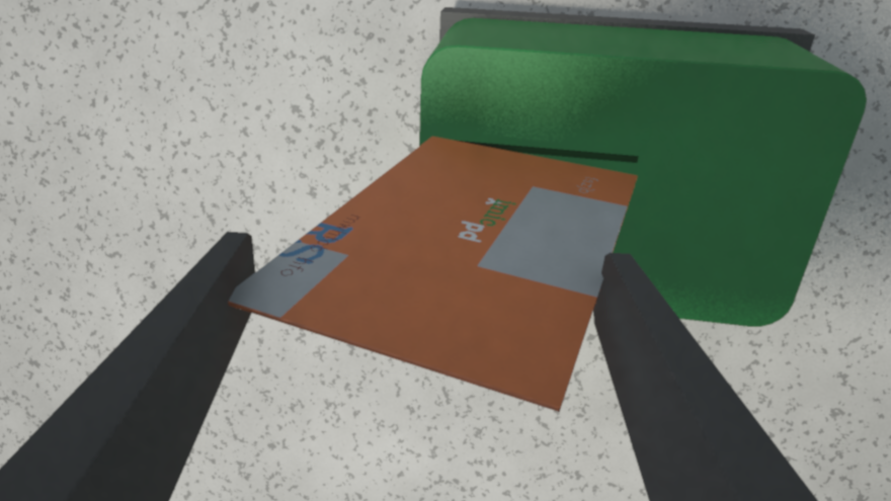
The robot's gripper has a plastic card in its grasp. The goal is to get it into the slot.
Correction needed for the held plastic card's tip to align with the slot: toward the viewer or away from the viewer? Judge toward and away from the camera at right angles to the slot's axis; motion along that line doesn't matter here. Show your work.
Leading end at (529, 156), slot at (536, 150)
Gap along the axis ≈ 13.9 mm
Pushed straight in, it lands at (530, 138)
Its miss has a component of 12.4 px toward the viewer
Scale that way ≈ 3.43 px/mm
Offset = 12.4 / 3.43 = 3.6 mm
=> Away
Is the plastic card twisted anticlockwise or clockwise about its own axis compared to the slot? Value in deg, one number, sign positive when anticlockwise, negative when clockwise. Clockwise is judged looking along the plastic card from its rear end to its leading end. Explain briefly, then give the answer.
Across its leading end, its midline runs from (437, 138) to (631, 175)
Matched to the slot, that would run from (437, 139) to (631, 174)
So it's rolled about 1° clockwise
=> -1
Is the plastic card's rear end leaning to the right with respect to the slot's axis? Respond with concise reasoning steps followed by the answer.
Leading end at (529, 156)
50 mm back along its center line: (461, 241)
If it were straight, that would be at (525, 251)
The difference has a component of 64.9 px to the left
At about 5.32 px/mm, that's 64.9 / 5.32 = 12.2 mm
Its rear end leans asin(12.2 / 50) = 14° that way, so its leading end points to the right
=> No
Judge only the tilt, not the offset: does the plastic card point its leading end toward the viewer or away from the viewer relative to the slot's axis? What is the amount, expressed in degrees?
Away, 1°
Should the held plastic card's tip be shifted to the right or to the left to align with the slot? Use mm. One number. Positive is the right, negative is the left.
1.8
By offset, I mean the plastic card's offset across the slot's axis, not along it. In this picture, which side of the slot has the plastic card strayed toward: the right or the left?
It has strayed toward the left.
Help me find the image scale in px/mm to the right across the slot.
3.6
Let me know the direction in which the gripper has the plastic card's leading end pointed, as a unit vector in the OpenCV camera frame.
[0.39, -0.42, 0.82]
